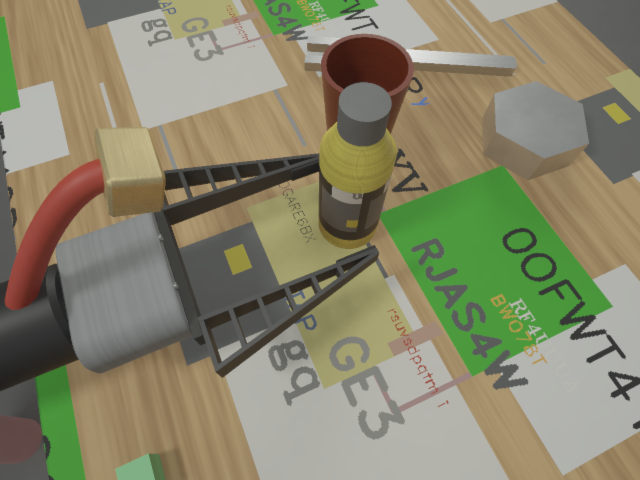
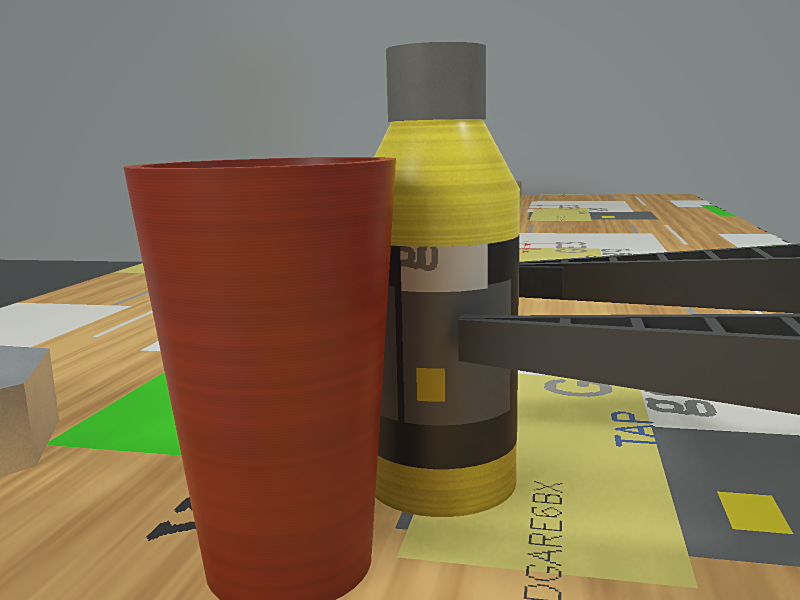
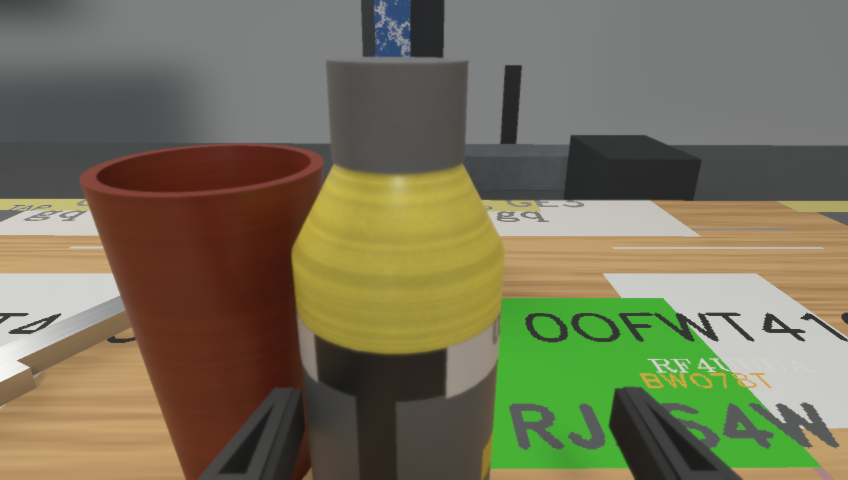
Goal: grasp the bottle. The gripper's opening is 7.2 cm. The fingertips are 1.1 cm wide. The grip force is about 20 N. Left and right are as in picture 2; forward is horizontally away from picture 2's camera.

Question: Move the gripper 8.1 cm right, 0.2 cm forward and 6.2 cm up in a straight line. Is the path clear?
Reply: Yes.
